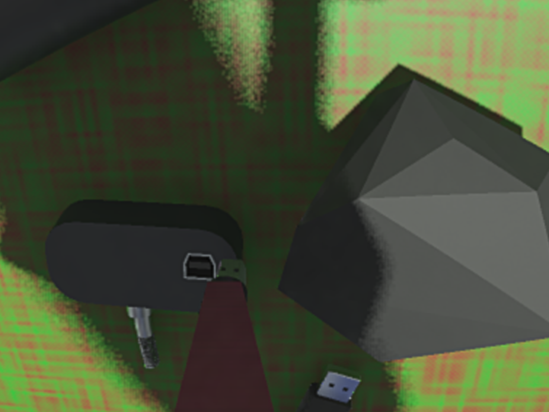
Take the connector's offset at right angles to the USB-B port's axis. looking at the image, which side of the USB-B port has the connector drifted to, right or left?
right
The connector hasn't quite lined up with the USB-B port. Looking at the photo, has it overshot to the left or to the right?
It has overshot to the right.
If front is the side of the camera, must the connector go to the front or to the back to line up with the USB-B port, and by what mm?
To the back, 8.0 mm.
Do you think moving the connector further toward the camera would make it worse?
Yes
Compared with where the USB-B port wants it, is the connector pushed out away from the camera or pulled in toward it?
Pulled in
